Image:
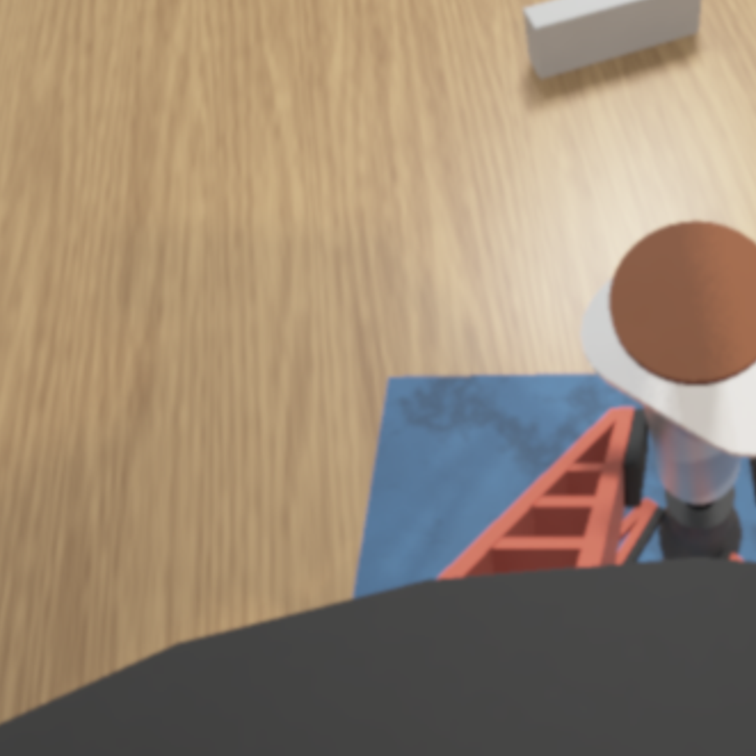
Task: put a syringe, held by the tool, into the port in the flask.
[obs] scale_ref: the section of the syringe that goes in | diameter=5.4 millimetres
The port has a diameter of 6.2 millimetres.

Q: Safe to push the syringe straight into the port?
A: Yes. It's lined up and straight, so push it straight in.

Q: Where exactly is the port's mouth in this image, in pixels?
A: [699, 493]

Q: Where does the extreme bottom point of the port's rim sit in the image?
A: [700, 510]

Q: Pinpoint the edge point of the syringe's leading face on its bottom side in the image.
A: [698, 503]

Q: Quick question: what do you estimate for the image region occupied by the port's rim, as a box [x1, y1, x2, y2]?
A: [682, 475, 717, 510]

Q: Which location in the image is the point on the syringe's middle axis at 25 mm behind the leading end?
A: [698, 458]

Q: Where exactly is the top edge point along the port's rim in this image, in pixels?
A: [699, 475]

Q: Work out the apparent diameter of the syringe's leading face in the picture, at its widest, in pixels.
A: 25

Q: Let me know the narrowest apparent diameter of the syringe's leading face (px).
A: 24

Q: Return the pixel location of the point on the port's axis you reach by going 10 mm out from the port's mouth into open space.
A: [699, 481]

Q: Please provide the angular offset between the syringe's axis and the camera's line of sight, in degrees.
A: 11.0

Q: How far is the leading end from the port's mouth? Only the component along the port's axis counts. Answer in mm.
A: Hard to tell when looking along the axis: about 0 to 11 mm. A side view would help.

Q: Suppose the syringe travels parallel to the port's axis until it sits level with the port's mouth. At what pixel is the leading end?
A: [698, 492]
